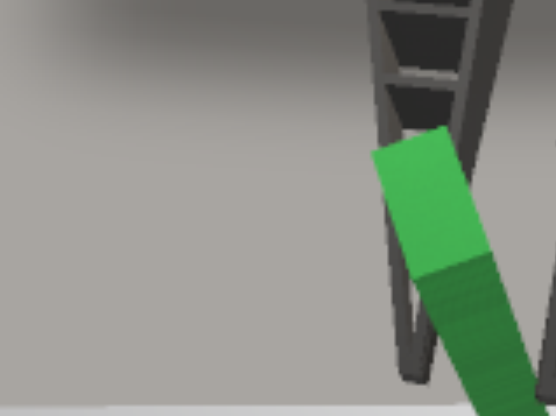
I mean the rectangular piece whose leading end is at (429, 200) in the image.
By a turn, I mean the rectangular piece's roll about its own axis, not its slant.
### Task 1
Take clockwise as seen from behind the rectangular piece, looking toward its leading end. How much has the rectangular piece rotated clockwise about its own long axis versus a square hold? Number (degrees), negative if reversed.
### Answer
29
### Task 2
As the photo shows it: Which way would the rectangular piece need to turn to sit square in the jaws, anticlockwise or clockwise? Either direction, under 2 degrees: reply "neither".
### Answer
clockwise
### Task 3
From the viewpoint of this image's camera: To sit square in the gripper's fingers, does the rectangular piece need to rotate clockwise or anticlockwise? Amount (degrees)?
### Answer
29 degrees clockwise
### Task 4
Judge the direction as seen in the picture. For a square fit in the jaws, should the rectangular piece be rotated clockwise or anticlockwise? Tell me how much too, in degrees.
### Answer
29 degrees clockwise
